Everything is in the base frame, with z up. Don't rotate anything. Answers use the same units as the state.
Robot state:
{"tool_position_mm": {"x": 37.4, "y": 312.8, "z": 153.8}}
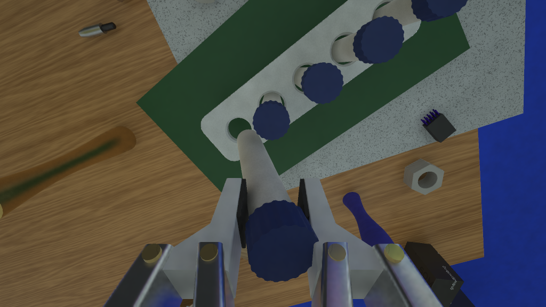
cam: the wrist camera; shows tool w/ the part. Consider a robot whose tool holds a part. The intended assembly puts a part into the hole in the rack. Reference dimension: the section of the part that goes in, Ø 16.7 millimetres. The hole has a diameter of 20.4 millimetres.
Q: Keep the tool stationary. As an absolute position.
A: {"x": 37.4, "y": 312.8, "z": 153.8}
